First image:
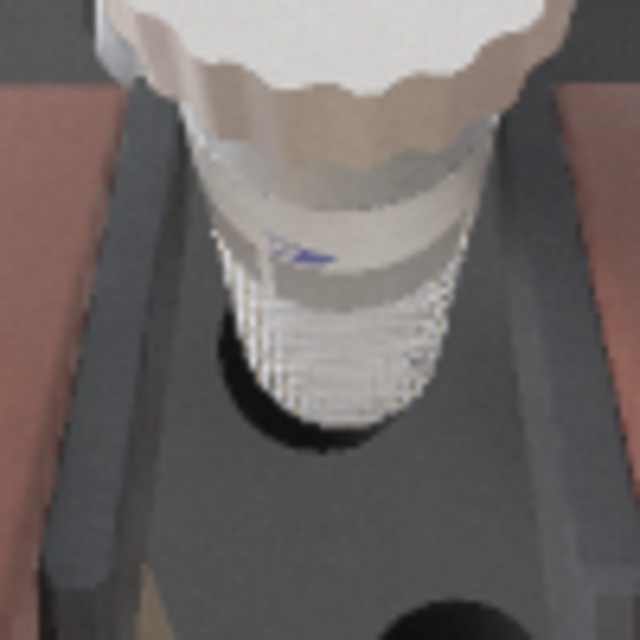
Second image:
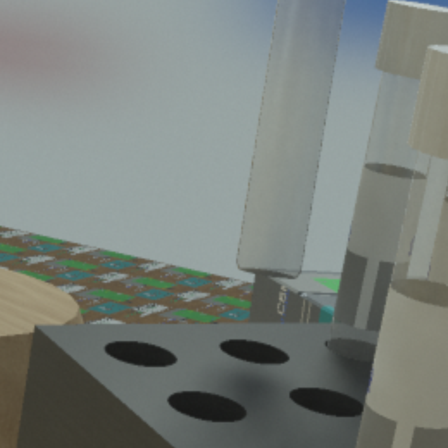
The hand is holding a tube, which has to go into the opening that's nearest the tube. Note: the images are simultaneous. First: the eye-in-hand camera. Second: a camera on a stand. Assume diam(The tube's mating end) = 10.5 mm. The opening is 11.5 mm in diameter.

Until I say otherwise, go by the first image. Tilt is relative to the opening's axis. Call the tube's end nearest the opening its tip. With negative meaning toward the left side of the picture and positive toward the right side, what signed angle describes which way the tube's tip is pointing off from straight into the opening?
+9°

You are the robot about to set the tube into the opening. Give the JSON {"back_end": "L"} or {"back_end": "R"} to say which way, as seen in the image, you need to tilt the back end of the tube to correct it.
{"back_end": "R"}

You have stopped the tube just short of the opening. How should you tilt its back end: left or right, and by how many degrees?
Right, 9°

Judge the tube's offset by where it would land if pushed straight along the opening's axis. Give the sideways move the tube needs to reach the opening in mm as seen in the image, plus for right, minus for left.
+0.7 mm

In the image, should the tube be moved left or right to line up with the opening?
Right

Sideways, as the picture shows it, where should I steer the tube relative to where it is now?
Further right
